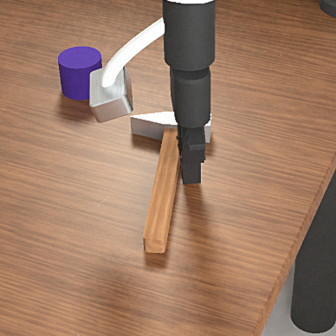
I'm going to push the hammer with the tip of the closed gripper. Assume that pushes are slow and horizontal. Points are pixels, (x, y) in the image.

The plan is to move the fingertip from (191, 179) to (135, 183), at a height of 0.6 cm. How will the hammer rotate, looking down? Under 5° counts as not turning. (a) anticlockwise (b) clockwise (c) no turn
b

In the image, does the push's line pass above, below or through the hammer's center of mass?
Below it

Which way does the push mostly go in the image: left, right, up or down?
left
